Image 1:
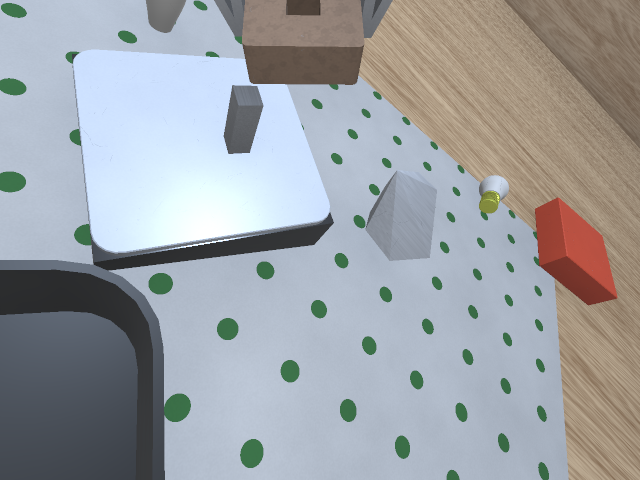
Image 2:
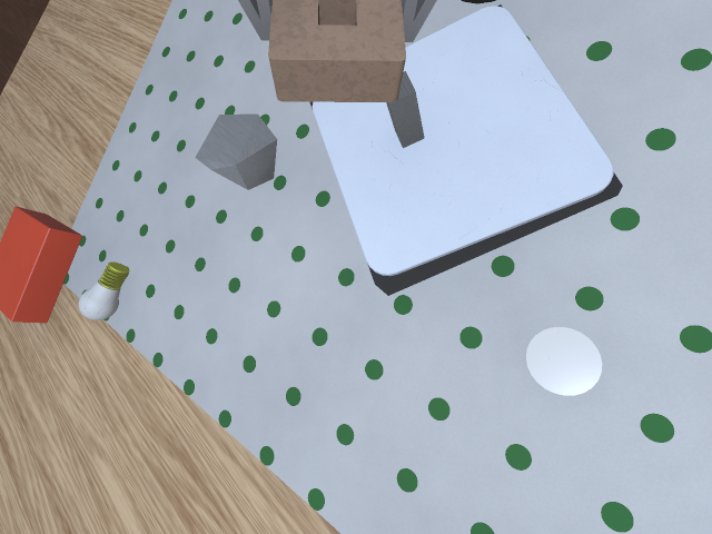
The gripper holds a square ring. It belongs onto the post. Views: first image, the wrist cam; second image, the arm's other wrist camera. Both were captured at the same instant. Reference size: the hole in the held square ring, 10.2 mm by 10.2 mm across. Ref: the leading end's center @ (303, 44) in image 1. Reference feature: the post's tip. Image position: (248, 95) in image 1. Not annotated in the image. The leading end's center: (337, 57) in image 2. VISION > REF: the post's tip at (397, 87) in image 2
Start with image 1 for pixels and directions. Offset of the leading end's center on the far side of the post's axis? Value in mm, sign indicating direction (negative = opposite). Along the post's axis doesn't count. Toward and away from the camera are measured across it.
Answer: 6.7

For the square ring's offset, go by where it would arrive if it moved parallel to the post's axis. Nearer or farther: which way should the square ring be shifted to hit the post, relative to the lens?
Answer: Nearer

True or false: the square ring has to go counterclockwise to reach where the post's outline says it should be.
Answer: True.

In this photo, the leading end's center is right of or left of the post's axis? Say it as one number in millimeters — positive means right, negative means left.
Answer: 13.5

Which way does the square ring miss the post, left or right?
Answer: right

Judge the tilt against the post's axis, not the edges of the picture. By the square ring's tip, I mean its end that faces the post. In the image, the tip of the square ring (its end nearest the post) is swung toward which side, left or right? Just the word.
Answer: right

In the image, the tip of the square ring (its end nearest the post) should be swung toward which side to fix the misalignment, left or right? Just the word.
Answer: left

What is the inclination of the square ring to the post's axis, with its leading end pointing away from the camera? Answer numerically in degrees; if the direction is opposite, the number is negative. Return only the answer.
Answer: 7.9

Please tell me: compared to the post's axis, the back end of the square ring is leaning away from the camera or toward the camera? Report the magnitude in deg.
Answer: 7.9 degrees toward

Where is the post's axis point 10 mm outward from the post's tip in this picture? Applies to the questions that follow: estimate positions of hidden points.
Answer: (252, 74)

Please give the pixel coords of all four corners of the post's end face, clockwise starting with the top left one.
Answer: (232, 85), (257, 85), (263, 105), (238, 105)

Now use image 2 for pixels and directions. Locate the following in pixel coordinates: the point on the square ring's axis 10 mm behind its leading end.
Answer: (337, 26)

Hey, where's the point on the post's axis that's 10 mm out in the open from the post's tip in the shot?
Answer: (392, 66)

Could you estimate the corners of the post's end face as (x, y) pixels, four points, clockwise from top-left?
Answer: (380, 83), (405, 70), (415, 91), (389, 103)

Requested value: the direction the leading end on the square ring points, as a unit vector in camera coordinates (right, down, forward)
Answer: [-0.03, 0.36, 0.93]

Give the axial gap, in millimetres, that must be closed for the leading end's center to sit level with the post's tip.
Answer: 23.5 mm

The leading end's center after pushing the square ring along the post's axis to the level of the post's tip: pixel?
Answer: (358, 106)

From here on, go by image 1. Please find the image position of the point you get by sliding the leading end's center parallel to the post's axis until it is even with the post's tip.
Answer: (285, 96)
